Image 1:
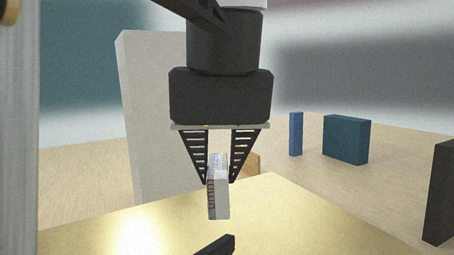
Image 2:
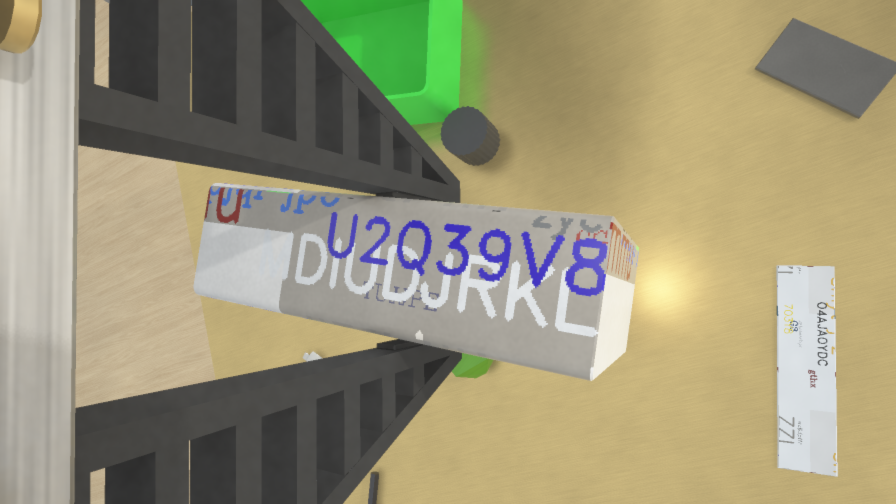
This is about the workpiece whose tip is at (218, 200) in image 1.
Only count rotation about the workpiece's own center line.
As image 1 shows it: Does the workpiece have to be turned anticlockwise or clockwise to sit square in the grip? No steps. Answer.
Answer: clockwise

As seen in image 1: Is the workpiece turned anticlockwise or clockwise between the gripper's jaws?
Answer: anticlockwise

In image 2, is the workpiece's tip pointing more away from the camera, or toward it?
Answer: away
